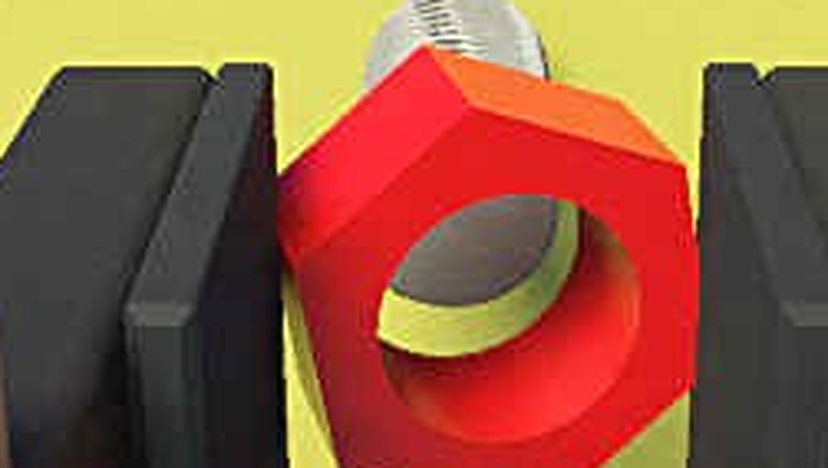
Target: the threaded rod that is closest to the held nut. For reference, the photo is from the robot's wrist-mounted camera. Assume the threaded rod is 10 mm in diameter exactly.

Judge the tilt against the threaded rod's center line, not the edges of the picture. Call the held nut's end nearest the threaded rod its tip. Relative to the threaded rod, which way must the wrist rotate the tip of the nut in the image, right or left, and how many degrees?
Right, 15 degrees
